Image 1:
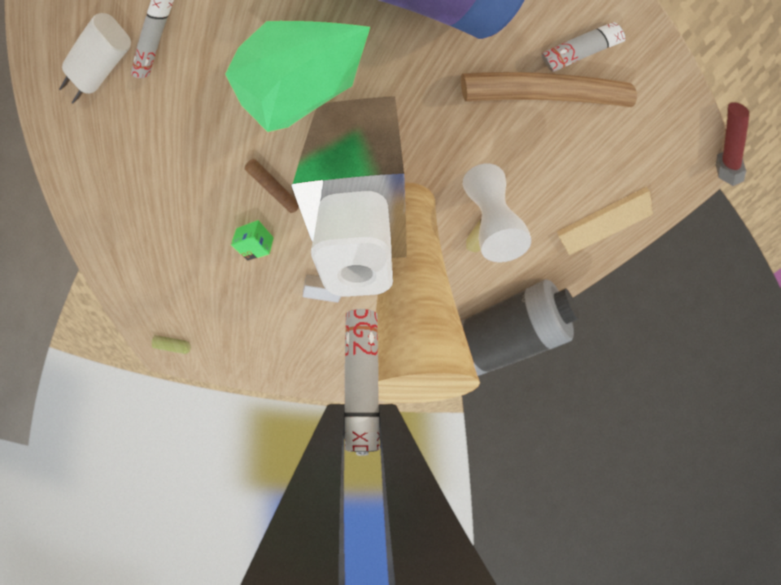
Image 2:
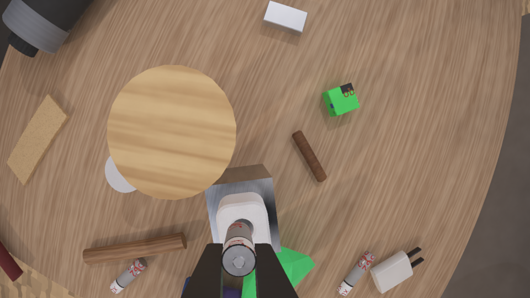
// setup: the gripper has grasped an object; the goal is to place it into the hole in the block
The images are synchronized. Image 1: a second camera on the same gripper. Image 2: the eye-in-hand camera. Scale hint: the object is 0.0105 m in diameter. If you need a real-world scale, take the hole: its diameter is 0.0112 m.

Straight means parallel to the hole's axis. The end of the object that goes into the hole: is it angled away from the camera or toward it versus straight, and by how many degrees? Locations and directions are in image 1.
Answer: Toward the camera, 9°

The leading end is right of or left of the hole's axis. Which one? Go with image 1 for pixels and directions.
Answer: Right

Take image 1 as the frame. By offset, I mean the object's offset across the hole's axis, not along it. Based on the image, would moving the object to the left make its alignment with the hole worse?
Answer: No

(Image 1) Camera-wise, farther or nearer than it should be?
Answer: Farther
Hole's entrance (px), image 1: [356, 276]
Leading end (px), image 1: [361, 313]
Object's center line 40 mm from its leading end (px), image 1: [362, 437]
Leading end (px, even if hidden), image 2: [238, 233]
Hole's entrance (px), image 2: [242, 230]
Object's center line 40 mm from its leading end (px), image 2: [238, 257]
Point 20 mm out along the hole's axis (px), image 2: [243, 245]
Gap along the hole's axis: 13 mm
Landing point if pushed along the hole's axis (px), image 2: [238, 224]
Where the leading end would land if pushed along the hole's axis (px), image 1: [361, 281]
